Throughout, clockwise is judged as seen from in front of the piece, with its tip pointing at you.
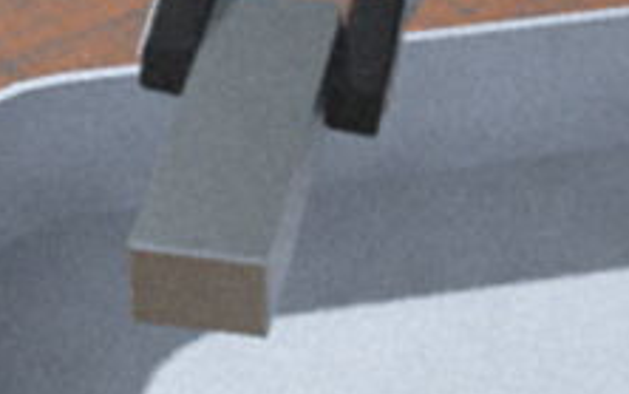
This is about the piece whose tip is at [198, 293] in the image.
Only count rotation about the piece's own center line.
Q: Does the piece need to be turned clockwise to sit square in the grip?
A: Yes

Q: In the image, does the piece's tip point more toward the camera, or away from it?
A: Toward
